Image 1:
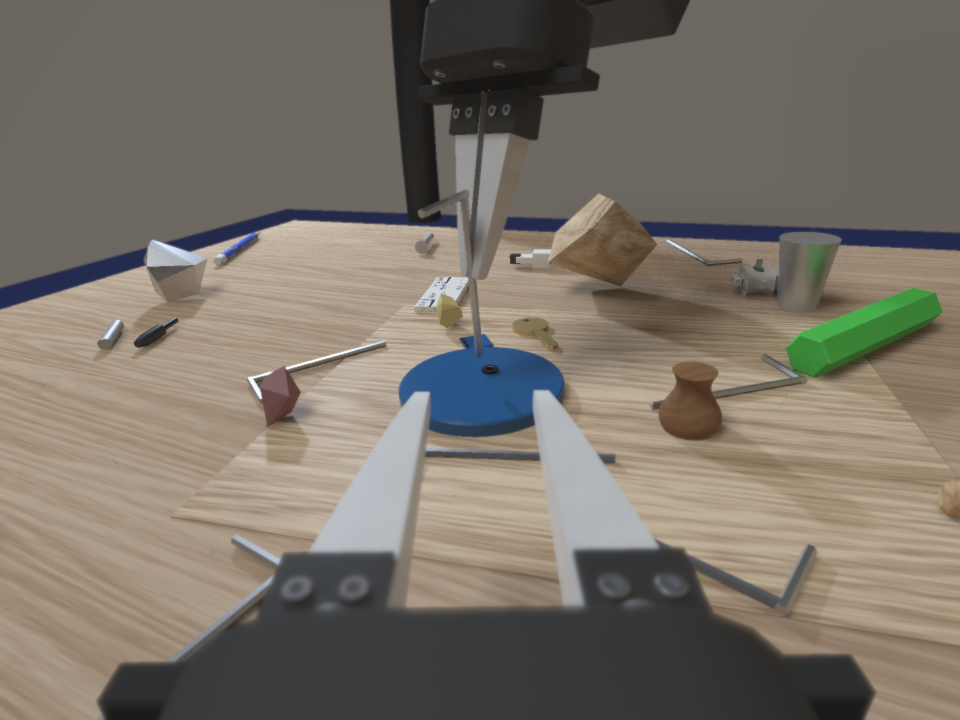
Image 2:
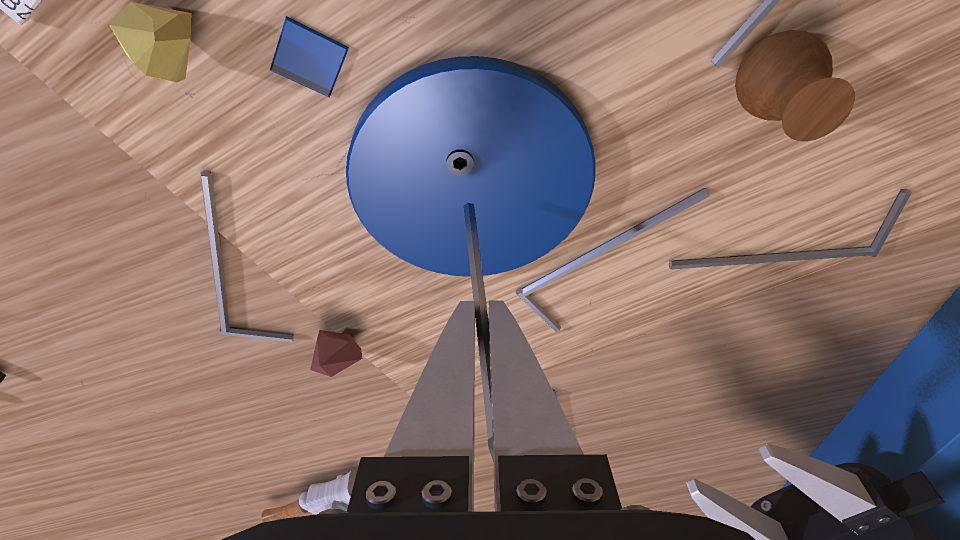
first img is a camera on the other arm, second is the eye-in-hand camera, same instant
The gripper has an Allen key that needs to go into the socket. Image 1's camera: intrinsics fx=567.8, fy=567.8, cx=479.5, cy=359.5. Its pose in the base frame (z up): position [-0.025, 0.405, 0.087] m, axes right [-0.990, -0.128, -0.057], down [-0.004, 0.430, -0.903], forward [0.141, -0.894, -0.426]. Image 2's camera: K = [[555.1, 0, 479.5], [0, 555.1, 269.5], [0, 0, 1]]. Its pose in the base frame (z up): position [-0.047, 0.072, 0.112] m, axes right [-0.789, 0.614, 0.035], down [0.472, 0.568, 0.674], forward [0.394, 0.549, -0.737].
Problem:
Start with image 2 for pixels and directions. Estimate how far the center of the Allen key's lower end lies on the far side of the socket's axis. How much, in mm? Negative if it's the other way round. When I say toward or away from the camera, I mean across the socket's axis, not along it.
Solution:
9
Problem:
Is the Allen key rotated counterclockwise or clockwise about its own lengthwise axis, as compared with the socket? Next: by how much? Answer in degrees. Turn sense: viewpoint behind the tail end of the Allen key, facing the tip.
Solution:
counterclockwise, 5.1°
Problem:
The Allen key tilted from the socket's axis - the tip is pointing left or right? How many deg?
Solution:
left, 3.1°
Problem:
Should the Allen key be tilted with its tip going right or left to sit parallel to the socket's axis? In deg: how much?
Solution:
right, 3.1°
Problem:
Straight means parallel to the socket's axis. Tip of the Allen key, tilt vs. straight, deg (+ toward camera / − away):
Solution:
5.2°
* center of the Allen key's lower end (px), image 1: (479, 356)
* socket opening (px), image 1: (489, 368)
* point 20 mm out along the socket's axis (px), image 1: (487, 332)
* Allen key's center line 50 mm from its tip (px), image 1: (470, 260)
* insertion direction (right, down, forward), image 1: [0.06, 0.90, 0.43]
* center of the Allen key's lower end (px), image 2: (469, 206)
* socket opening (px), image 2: (460, 163)
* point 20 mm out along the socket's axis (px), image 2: (460, 200)
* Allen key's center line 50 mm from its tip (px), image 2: (483, 336)
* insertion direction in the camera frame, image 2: [-0.04, -0.67, 0.74]
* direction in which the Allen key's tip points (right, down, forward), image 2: [-0.09, -0.74, 0.67]
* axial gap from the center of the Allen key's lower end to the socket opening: 11 mm
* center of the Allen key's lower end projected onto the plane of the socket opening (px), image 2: (468, 187)
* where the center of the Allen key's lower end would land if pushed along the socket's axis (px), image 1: (480, 375)
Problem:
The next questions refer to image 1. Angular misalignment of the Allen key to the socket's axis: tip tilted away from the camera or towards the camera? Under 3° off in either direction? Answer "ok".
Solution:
away
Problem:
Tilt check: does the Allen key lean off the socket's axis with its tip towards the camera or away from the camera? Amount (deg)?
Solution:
away, 5.8°
